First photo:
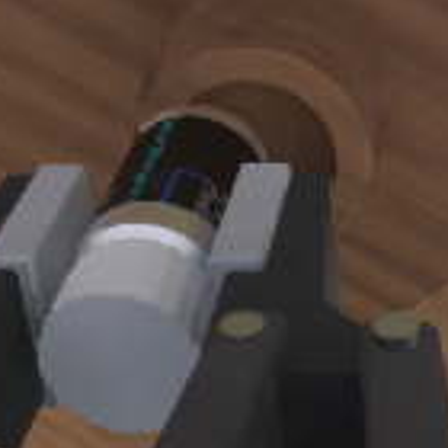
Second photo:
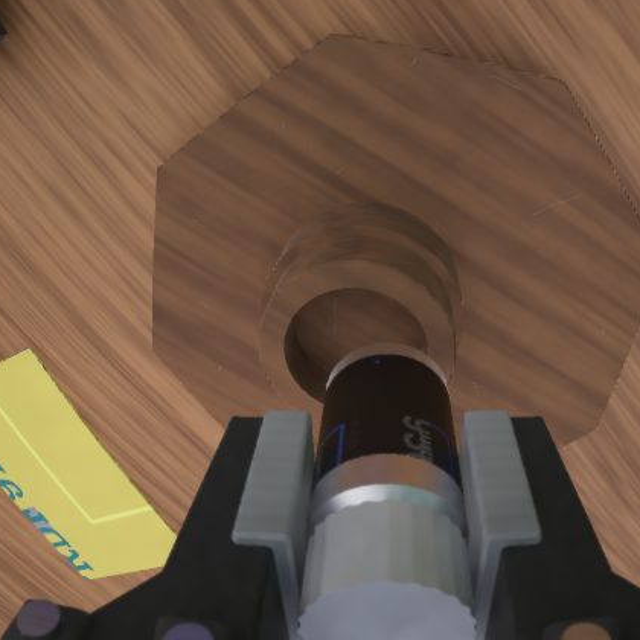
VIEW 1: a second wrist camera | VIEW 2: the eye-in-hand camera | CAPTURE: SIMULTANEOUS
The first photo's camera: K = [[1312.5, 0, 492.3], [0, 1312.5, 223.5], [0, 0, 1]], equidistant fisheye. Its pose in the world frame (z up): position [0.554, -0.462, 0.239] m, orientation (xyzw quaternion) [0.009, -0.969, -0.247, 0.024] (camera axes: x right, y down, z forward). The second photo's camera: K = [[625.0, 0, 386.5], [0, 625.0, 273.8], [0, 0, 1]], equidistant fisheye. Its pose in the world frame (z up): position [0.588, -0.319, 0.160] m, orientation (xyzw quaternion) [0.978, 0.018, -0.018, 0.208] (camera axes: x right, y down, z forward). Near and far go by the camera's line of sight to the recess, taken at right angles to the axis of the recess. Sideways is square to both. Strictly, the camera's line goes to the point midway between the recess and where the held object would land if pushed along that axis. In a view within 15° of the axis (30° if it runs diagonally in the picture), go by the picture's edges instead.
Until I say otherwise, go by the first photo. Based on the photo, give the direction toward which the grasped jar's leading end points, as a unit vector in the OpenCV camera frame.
[0.00, -0.49, 0.87]

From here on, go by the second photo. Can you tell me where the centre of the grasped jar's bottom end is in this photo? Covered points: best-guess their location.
(387, 389)

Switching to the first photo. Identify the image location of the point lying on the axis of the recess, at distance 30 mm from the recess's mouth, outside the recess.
(221, 264)

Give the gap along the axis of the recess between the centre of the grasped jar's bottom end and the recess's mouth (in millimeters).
6.5 mm

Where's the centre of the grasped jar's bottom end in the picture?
(202, 164)

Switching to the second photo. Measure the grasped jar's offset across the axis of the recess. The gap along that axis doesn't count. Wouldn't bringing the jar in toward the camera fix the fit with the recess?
Yes

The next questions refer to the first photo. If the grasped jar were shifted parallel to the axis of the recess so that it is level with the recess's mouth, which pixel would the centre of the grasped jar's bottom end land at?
(209, 144)

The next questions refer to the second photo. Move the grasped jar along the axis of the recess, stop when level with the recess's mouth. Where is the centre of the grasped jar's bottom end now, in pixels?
(388, 368)

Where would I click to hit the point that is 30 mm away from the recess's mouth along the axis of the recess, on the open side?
(337, 466)

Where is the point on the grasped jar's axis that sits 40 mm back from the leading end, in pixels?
(387, 571)

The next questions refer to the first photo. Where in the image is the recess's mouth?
(249, 161)

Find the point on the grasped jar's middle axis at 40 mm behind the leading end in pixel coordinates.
(138, 319)

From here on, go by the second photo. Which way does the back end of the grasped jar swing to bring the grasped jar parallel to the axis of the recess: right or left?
left

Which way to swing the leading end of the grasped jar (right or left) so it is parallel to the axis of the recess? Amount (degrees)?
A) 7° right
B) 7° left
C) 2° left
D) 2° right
D

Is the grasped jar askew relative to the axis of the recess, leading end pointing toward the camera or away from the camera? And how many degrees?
away, 1°

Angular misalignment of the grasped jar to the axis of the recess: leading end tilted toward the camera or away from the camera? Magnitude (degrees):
away, 1°

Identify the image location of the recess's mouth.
(355, 354)
